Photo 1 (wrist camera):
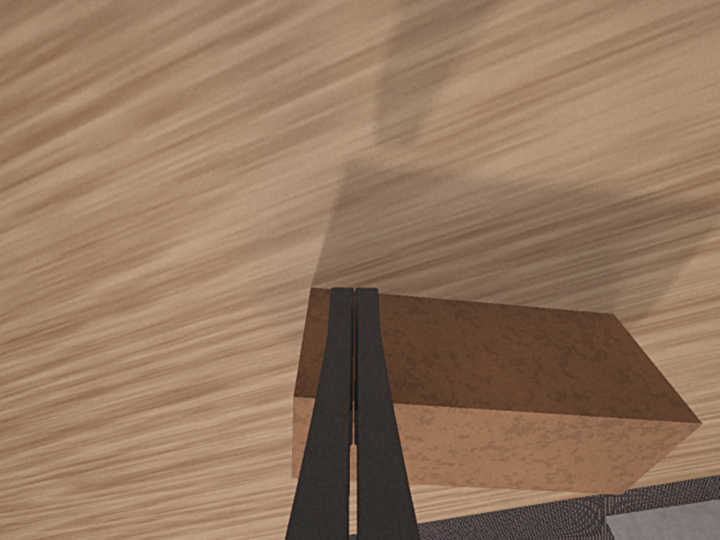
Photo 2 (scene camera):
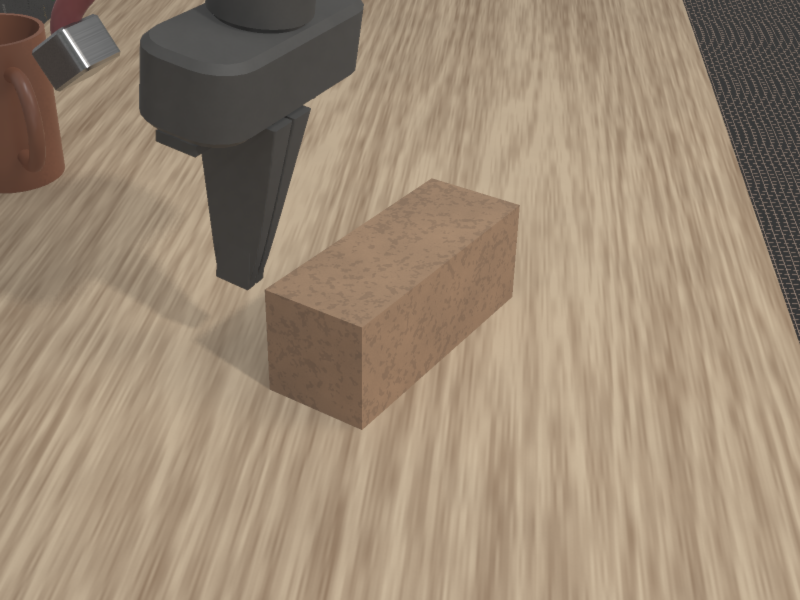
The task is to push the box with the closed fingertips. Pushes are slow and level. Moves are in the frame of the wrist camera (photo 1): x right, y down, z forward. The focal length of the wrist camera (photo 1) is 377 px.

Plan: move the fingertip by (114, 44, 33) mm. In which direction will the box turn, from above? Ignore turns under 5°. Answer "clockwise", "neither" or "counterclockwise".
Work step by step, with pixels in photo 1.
The push goes from (354, 307) to (636, 408).
In photo 1, it goes mostly right.
The center of mass is at (464, 389). Projected to the push's height, it's at (474, 424).
The push's line passes above the center of mass.
Pushing right, above the center of mass, turns it clockwise.
Answer: clockwise
